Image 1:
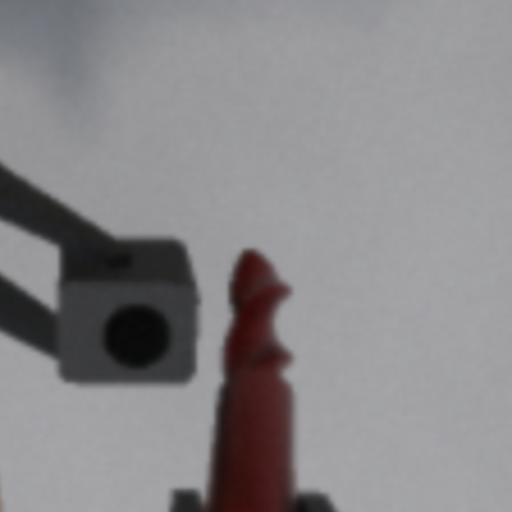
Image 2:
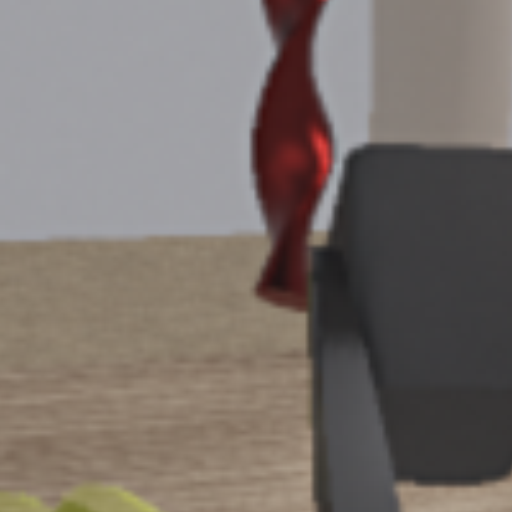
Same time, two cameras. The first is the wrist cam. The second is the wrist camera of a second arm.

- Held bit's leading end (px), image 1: [261, 273]
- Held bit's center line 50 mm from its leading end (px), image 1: [257, 379]
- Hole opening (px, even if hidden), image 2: [422, 218]
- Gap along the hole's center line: 0.9 mm
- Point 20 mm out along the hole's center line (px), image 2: [411, 90]
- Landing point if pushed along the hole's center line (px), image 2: [288, 307]
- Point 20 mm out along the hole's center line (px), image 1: [141, 375]
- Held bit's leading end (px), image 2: [288, 301]
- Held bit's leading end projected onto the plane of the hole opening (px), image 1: [261, 272]
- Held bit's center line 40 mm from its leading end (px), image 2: [295, 52]
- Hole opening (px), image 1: [136, 336]

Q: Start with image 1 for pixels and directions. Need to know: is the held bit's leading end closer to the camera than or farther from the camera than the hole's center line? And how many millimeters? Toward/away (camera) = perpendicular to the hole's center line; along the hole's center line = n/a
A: Closer, 6.8 mm
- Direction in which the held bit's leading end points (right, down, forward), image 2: [-0.06, 0.89, -0.44]
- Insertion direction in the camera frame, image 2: [-0.03, 0.82, -0.57]

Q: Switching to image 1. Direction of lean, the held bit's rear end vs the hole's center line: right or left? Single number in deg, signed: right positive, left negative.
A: -9

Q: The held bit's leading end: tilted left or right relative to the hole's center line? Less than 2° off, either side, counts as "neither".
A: Right

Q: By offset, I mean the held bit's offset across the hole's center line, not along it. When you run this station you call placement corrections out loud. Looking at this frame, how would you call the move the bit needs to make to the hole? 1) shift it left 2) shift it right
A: 1
